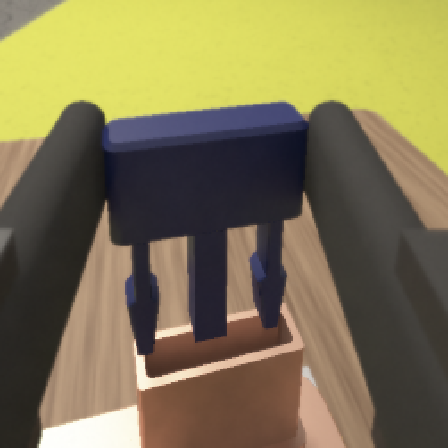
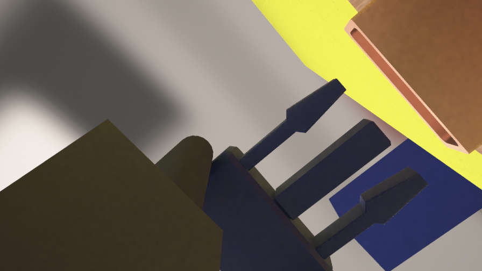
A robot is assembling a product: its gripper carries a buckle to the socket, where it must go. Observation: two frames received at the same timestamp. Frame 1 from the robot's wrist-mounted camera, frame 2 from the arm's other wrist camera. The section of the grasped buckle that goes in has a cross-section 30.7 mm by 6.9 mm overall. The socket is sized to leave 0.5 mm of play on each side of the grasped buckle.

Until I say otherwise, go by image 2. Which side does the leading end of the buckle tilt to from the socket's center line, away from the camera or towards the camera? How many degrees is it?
0.0 degrees
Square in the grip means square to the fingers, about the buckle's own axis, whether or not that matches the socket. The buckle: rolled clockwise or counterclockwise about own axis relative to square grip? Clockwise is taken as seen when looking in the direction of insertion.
counterclockwise
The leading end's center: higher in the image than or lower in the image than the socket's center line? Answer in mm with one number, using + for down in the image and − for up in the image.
3.9
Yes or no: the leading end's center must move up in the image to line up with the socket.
yes
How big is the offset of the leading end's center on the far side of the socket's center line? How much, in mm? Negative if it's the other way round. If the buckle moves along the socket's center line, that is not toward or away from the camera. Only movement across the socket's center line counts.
-2.5
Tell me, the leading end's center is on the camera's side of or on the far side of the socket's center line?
camera's side
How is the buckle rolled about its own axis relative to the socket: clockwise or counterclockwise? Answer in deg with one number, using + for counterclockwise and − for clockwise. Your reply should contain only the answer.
-1.6
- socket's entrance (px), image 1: (218, 342)
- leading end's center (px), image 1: (206, 324)
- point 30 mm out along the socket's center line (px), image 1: (219, 224)
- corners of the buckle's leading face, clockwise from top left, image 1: (135, 323), (266, 296), (278, 326), (137, 357)
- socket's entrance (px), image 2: (401, 87)
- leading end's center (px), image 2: (378, 129)
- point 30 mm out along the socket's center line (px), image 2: (290, 175)
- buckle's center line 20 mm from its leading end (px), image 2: (302, 189)
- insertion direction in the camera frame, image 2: [0.74, -0.64, -0.19]
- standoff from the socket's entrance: 9.5 mm
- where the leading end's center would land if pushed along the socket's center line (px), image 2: (417, 99)
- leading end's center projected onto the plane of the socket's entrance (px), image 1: (206, 360)
